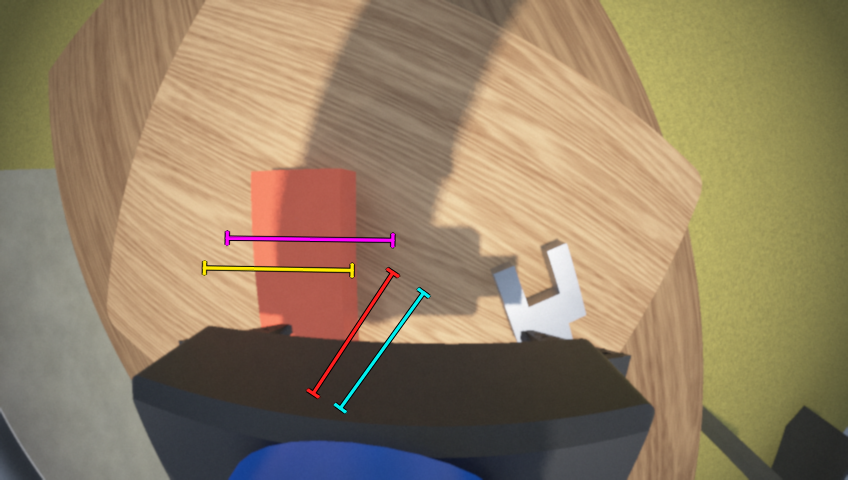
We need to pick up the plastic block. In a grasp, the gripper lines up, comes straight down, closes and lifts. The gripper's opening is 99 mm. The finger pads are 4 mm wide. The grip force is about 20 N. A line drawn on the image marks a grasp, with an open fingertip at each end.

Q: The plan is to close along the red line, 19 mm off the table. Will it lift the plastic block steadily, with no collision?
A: No.

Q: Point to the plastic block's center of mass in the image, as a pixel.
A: (307, 269)
